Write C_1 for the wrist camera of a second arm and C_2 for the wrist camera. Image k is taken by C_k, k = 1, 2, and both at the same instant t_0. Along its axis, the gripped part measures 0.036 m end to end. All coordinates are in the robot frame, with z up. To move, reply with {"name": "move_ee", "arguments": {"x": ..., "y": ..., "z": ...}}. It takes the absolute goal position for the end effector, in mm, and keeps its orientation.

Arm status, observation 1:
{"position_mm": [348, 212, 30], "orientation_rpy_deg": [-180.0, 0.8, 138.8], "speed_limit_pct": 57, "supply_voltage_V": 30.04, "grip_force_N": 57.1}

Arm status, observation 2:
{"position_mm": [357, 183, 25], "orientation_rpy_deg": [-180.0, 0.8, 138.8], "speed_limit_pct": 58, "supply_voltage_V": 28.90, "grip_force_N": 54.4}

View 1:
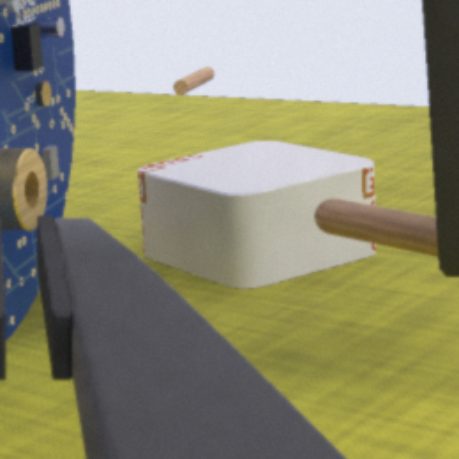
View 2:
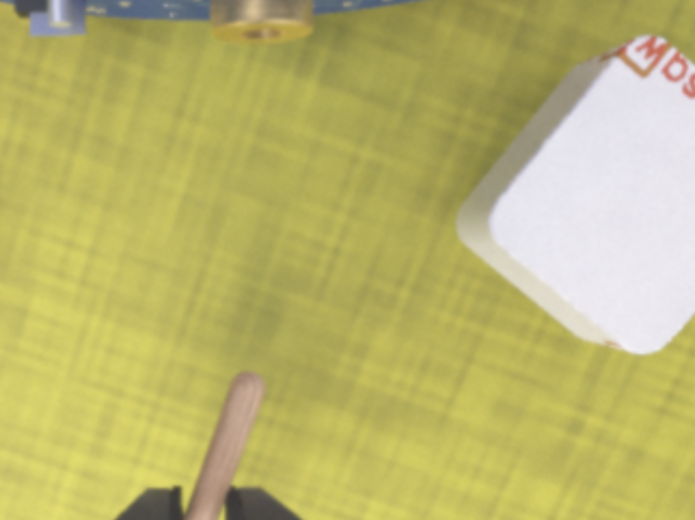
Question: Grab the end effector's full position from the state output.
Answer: [357, 183, 25]

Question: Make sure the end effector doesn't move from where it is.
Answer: {"name": "move_ee", "arguments": {"x": 357, "y": 183, "z": 25}}
